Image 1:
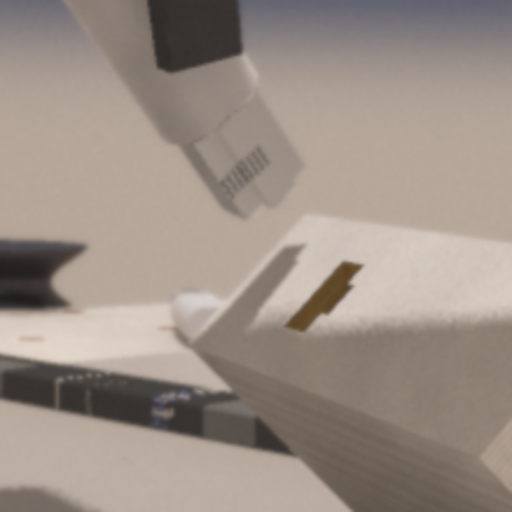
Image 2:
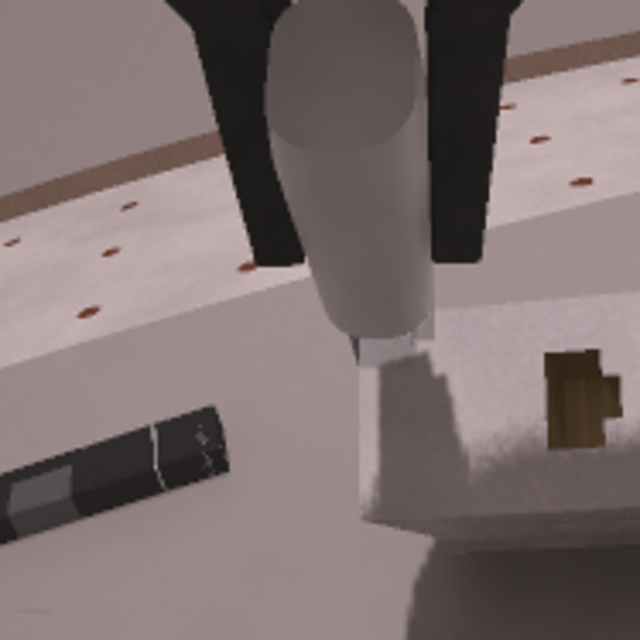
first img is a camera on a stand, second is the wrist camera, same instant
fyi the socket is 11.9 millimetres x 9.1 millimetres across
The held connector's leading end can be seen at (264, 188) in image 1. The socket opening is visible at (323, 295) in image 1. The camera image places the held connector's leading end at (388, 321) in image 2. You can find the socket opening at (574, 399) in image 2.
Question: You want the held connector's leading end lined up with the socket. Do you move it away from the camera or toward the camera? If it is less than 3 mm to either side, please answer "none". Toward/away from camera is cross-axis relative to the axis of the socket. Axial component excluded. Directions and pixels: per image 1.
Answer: toward
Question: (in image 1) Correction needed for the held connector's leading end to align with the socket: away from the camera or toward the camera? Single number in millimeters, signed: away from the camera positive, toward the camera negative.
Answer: -21.6
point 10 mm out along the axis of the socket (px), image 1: (273, 242)
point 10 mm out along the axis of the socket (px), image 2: (561, 381)
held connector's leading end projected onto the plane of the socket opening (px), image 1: (308, 235)
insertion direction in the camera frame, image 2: [0.25, 0.19, 0.95]
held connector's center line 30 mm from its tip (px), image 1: (153, 23)
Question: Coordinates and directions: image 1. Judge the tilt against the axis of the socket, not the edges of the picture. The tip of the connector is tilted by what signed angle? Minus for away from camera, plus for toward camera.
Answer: -13.5°
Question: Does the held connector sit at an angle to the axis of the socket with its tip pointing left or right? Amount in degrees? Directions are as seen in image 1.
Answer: left, 7.6°
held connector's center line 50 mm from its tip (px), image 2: (343, 79)
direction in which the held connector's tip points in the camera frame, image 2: [-0.01, 0.28, 0.96]
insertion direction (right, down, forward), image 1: [0.64, 0.70, 0.31]
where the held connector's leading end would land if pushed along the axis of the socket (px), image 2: (412, 341)
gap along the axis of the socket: 9.4 mm
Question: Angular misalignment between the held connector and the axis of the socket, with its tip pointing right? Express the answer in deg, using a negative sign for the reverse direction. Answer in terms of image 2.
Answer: -14.7
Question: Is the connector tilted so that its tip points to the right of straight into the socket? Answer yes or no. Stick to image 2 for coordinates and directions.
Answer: no
